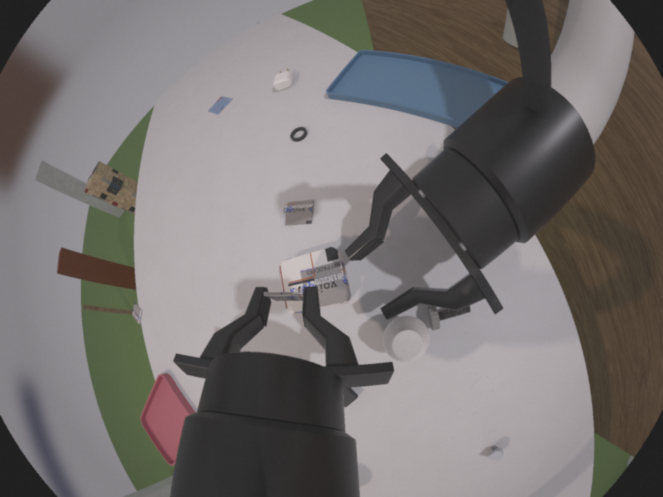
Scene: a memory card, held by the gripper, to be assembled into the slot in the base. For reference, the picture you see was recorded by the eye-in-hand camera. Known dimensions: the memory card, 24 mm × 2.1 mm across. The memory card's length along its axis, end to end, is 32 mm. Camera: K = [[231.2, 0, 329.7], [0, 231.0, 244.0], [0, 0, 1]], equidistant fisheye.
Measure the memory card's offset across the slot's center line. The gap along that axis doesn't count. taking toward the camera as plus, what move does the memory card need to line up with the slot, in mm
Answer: -4.7 mm

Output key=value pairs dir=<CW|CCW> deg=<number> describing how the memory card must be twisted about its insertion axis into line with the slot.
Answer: dir=CCW deg=9

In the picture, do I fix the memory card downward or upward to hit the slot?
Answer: Fix it upward in the picture.

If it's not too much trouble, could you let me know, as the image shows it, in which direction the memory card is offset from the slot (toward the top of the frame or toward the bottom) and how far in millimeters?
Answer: Toward the bottom of the frame, 14.8 mm

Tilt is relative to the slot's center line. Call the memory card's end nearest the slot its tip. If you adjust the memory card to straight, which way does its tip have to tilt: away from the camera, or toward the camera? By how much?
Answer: Toward the camera, 15 degrees

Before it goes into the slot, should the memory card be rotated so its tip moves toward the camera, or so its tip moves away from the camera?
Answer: It should be rotated so its tip moves toward the camera.

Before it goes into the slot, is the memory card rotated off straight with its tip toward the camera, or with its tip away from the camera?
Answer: It's rotated with its tip away from the camera.

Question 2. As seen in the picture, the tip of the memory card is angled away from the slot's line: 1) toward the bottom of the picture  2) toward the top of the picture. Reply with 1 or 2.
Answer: 1

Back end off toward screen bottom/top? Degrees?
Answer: Toward screen top, 7°
